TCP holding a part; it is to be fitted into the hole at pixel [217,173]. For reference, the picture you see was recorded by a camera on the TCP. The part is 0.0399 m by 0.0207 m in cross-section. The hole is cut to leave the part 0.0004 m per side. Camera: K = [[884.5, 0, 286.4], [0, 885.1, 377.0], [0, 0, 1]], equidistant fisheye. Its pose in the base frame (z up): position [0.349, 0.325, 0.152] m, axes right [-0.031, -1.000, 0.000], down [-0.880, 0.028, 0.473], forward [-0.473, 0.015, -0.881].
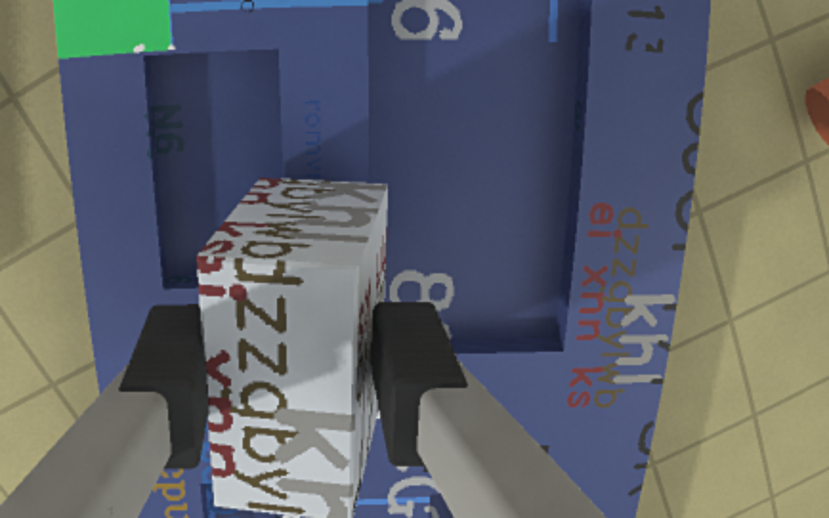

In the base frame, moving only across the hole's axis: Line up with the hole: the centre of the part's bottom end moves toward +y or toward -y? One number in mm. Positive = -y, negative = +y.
-17.1
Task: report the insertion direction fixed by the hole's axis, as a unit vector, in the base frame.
[0.00, 0.00, -1.00]
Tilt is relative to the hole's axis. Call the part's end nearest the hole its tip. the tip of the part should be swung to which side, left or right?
left
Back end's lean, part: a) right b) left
b
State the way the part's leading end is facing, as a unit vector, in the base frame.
[0.02, -0.21, -0.98]
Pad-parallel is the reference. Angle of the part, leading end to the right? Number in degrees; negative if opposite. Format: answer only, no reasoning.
12
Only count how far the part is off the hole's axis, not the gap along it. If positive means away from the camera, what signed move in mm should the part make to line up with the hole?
-19.0 mm
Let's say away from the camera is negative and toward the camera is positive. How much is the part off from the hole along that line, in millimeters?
-19.0 mm
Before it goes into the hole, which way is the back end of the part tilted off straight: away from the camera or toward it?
The back end is tilted 2° away from the camera.
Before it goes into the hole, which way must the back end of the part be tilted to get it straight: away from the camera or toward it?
The back end must be tilted 2° toward the camera.
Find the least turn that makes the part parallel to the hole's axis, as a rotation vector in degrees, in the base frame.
[12, 1, 0]
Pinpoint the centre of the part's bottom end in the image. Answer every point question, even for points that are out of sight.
(323, 292)
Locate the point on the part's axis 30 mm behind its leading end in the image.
(287, 378)
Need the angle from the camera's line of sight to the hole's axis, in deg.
16°
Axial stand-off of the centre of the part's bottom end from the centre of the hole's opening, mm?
3.6 mm
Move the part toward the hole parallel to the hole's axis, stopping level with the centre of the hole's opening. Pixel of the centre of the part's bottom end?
(323, 284)
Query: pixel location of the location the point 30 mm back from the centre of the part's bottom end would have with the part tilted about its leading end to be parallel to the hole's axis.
(331, 376)
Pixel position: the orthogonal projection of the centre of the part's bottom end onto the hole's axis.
(215, 179)
